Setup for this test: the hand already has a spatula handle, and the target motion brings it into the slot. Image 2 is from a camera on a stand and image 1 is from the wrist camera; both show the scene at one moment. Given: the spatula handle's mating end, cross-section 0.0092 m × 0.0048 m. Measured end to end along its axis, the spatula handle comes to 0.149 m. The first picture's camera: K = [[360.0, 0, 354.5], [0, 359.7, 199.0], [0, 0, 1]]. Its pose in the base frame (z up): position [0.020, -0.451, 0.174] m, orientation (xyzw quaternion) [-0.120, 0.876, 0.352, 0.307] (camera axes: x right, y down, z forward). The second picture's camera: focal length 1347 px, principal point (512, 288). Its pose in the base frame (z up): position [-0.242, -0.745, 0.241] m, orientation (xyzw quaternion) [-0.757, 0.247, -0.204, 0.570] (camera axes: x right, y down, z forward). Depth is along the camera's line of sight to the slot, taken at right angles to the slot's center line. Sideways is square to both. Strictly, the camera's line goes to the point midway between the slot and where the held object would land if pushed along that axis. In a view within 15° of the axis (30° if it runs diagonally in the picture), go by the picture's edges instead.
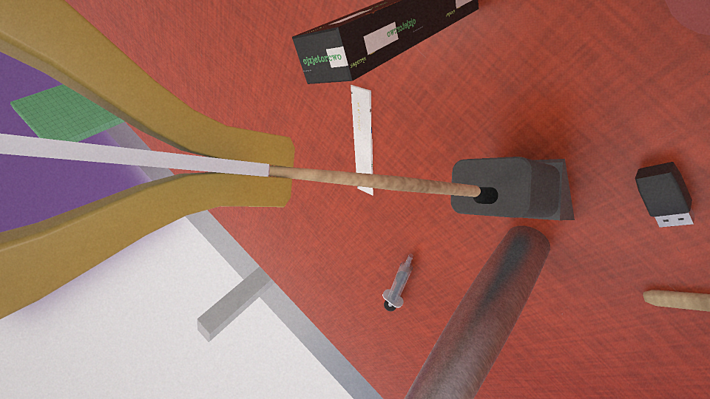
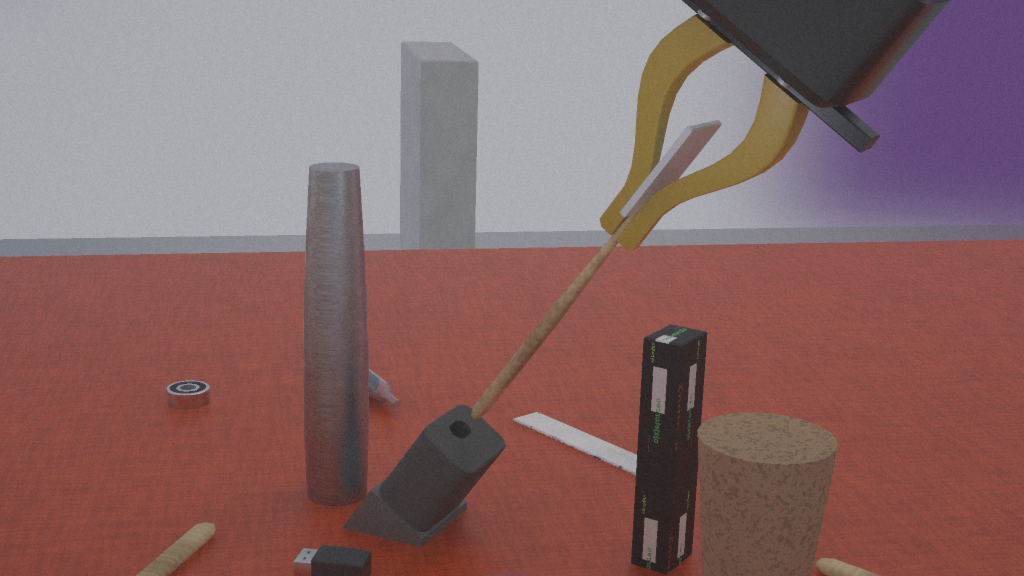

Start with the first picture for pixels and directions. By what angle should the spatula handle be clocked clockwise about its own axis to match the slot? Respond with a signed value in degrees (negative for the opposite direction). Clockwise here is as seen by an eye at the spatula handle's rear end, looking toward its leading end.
-4
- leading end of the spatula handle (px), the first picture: (474, 191)
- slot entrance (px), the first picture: (485, 195)
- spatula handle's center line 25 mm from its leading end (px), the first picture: (442, 187)
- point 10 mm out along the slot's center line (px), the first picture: (474, 194)
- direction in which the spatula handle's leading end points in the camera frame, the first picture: [0.73, 0.03, 0.69]
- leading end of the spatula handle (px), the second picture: (476, 415)
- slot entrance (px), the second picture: (460, 429)
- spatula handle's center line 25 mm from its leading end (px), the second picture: (510, 371)
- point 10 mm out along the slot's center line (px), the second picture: (473, 412)
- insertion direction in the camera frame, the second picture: [-0.54, 0.71, 0.45]
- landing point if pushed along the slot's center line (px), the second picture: (463, 432)
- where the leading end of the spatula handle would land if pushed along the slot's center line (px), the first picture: (485, 192)
